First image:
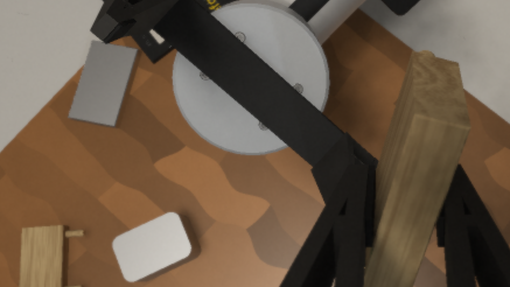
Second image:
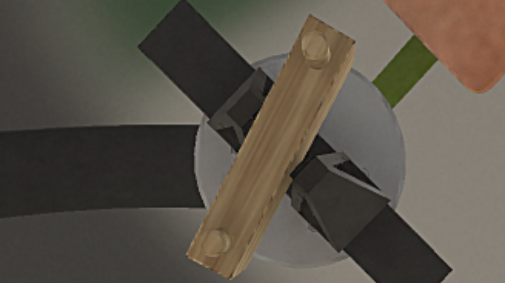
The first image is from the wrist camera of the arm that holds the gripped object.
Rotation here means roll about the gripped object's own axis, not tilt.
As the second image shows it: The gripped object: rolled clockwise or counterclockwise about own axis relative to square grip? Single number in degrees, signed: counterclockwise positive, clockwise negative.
16
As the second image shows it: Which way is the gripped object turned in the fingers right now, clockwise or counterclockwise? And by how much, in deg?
counterclockwise, 16°
